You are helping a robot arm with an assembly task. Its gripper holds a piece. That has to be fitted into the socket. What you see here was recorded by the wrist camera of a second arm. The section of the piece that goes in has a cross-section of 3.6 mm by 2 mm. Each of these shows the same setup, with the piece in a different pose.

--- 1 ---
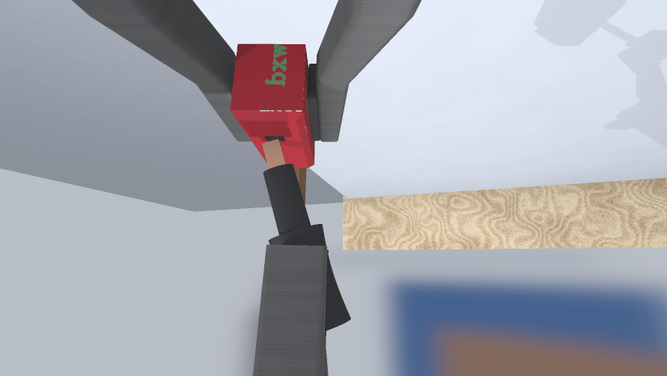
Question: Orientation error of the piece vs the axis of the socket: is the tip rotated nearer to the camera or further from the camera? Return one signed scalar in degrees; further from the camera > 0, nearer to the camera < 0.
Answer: 5

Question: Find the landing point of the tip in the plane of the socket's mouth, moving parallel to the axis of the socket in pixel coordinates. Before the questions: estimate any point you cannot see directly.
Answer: [271, 140]

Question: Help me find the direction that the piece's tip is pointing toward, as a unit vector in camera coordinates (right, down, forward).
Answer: [-0.30, -0.92, 0.26]

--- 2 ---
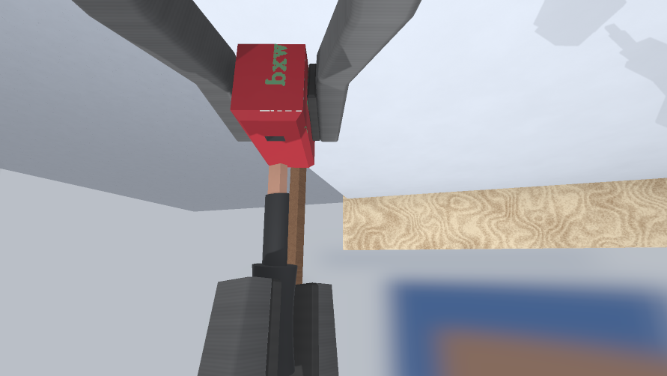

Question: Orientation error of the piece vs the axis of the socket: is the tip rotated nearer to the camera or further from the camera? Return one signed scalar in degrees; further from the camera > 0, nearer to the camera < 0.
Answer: -5

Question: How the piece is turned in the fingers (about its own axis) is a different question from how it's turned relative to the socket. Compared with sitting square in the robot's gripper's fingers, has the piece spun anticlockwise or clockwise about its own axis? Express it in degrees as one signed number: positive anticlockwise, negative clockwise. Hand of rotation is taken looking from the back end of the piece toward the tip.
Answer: -1

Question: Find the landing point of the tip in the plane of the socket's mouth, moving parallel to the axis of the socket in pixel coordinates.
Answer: [279, 138]

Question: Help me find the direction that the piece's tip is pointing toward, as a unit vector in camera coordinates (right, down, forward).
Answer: [0.00, -0.98, 0.18]

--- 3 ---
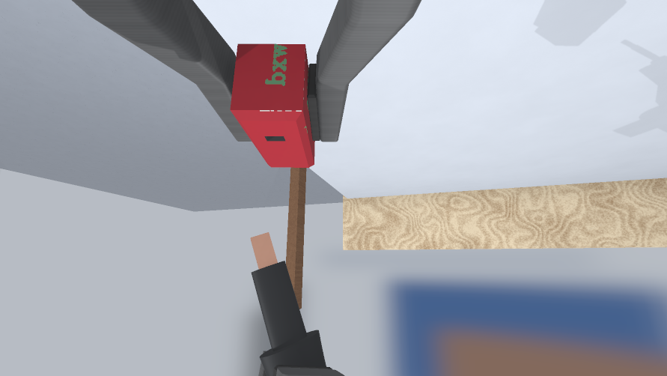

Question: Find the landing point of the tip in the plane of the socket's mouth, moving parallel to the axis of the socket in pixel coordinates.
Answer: [266, 138]

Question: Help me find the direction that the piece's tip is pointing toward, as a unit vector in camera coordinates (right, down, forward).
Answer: [-0.34, -0.91, 0.24]

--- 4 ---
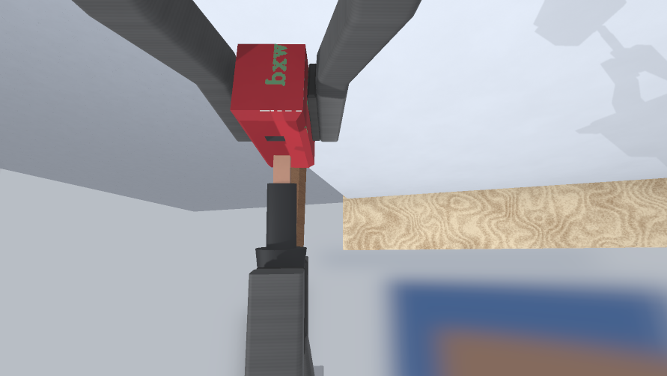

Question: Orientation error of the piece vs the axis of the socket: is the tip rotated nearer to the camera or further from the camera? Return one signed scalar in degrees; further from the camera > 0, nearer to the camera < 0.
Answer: -10

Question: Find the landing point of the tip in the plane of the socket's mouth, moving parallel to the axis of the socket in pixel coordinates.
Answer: [283, 144]

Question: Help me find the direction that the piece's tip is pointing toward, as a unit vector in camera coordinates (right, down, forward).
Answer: [0.00, -1.00, 0.09]

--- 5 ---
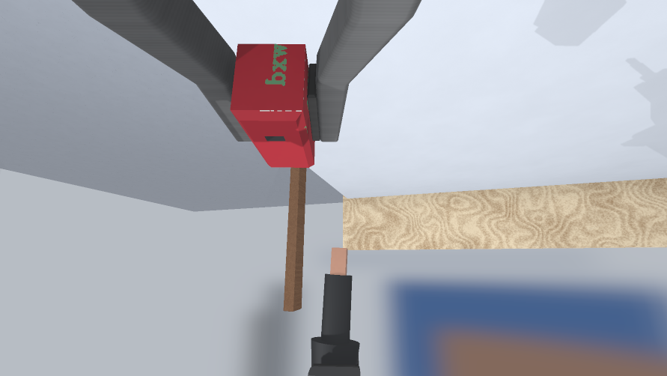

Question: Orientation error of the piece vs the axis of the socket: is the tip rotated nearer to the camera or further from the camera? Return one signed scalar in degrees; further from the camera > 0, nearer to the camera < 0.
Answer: 0

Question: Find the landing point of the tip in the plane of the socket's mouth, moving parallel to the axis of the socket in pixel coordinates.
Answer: [339, 160]

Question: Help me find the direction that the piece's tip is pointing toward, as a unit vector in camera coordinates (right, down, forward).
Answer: [0.05, -0.96, 0.26]

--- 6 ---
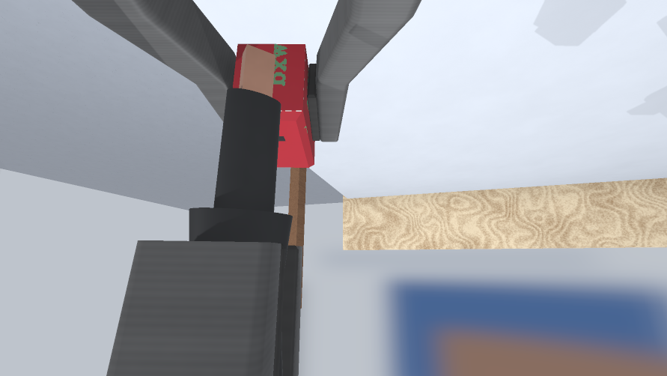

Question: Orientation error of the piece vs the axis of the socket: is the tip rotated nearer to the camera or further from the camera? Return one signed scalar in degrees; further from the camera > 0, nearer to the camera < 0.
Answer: -2

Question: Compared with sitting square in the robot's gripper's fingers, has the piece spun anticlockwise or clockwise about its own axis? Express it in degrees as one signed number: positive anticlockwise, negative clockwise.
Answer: -32

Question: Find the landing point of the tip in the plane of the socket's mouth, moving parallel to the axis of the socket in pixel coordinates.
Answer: [259, 52]

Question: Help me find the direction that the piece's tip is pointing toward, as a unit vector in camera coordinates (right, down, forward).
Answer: [0.02, -0.97, 0.23]

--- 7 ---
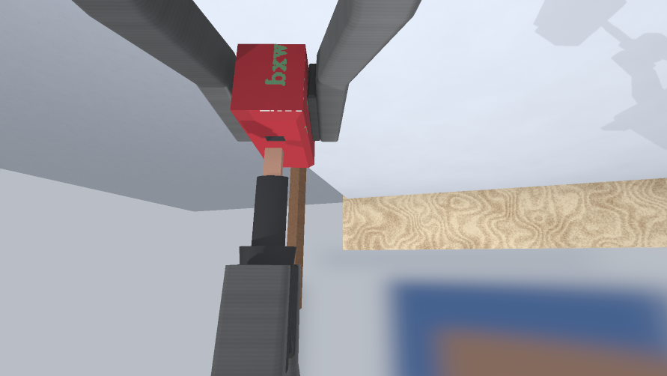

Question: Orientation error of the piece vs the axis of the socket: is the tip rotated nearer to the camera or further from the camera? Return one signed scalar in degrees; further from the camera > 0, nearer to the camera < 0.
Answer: 0

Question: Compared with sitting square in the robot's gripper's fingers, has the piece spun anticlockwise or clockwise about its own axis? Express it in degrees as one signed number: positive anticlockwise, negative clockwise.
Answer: 0

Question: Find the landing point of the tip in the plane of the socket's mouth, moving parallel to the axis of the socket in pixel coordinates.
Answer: [275, 138]

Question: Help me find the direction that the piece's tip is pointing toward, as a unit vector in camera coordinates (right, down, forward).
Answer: [0.00, -0.97, 0.26]

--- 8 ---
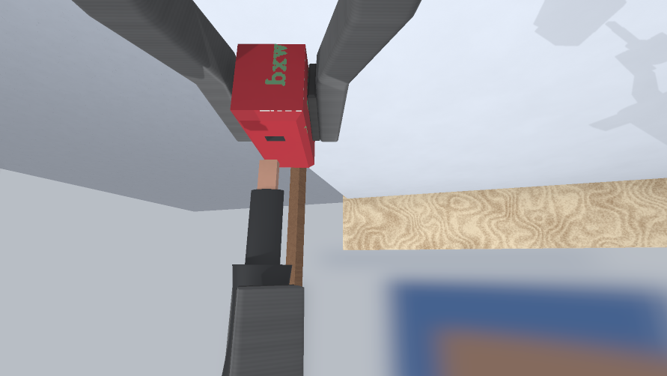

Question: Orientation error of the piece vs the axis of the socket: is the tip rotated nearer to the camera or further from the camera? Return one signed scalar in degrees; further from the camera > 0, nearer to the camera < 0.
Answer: 0

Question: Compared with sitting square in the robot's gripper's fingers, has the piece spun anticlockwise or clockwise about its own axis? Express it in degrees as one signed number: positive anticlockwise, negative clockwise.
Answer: 24

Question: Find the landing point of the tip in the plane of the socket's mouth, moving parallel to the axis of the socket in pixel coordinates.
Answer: [271, 134]

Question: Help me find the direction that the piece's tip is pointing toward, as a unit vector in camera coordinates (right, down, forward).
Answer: [0.00, -0.97, 0.26]
